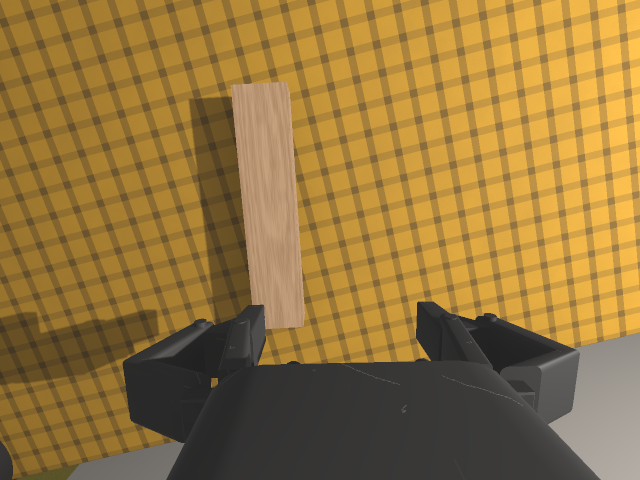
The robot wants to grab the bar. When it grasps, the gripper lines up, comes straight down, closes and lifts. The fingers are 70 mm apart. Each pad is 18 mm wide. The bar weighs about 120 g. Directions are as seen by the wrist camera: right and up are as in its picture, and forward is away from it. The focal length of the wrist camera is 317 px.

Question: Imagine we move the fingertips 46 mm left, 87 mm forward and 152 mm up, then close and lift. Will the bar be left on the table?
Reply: No.

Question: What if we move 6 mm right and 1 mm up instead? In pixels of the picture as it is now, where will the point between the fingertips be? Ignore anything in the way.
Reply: [353, 320]

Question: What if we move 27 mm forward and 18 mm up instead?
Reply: [337, 276]
